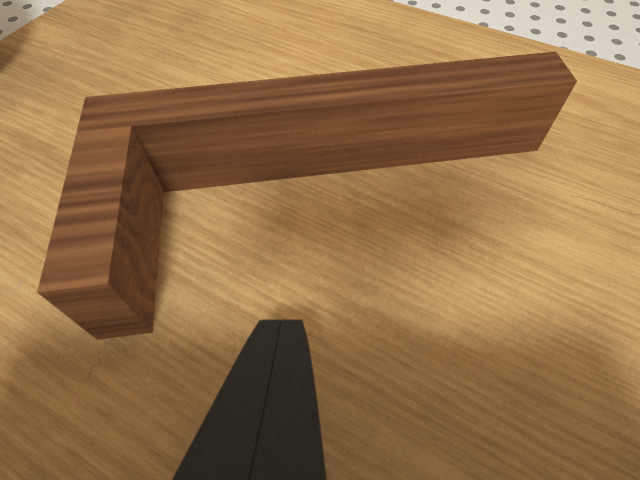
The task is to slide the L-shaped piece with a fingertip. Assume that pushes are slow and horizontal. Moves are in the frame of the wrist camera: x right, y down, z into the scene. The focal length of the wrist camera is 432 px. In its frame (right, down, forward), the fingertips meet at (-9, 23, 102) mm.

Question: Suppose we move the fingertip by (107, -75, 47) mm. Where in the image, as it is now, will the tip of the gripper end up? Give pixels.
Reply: (606, 88)

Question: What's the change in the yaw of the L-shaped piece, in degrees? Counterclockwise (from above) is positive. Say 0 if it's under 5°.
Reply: 0

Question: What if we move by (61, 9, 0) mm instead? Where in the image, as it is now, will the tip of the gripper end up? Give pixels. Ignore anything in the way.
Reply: (541, 374)

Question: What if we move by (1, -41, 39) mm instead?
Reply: (295, 183)

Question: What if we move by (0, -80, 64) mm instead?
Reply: (296, 90)

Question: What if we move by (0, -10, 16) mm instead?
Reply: (287, 285)
